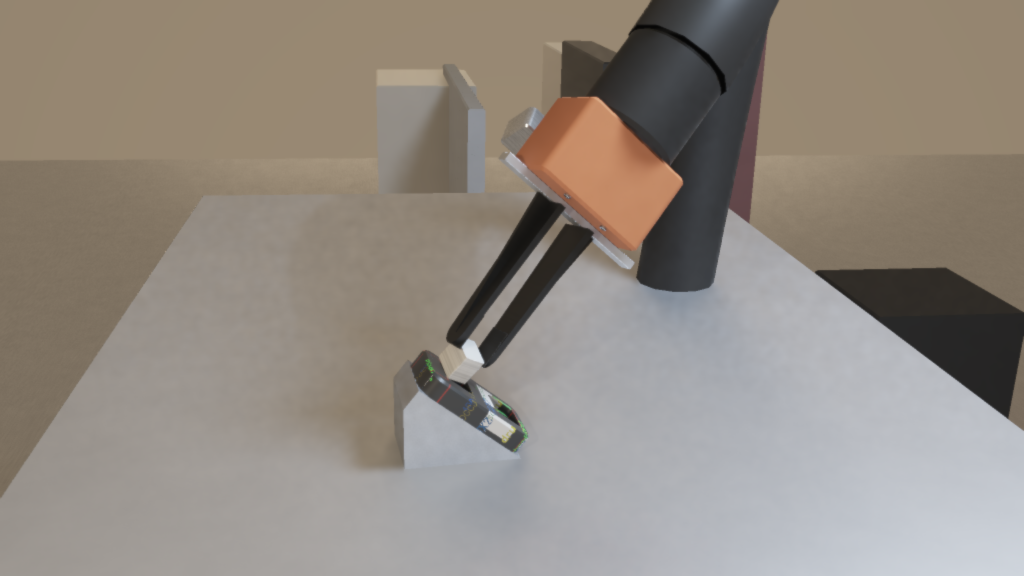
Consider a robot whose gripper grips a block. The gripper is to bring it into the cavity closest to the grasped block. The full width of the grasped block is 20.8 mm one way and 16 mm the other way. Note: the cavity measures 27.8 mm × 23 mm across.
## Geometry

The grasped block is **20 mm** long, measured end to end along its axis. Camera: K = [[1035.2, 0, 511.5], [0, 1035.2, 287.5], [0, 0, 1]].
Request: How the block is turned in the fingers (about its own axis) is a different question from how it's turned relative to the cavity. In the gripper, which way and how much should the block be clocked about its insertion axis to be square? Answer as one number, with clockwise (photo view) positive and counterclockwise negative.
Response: 20.3°

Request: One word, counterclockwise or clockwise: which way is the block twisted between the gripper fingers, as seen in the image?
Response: counterclockwise

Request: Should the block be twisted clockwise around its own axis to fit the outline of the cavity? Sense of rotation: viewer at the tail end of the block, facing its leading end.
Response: Yes

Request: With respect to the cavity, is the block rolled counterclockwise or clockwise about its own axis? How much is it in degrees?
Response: Counterclockwise, 21.4°

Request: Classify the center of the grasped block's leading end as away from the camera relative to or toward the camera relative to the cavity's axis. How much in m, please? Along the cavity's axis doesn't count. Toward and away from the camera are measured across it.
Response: Can't tell exactly from this view: somewhere between 0.0090 m toward and 0.0040 m away. I'd look again from closer, or from another side.

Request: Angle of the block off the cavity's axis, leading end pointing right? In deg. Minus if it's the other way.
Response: -3.5

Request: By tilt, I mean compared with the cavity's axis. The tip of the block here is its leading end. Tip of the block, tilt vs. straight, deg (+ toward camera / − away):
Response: -15.2°

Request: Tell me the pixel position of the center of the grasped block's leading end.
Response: (451, 370)

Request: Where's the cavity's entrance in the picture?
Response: (456, 377)

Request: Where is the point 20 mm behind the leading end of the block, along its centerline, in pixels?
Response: (470, 349)

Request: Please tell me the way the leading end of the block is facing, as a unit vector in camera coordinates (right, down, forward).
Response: [-0.63, 0.69, 0.36]

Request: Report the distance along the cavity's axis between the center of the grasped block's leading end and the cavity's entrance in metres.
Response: 0.0034 m

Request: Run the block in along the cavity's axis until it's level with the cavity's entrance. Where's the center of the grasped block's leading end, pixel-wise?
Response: (448, 374)

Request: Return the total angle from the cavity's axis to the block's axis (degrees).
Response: 15.6°
